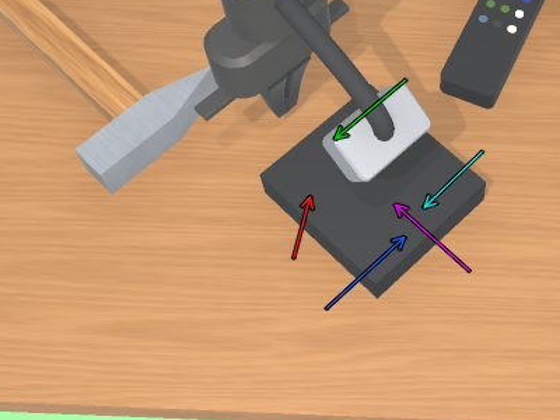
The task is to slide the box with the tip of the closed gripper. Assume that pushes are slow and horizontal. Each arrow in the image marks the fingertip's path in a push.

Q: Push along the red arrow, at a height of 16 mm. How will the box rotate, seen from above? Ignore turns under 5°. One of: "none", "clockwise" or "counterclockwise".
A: clockwise
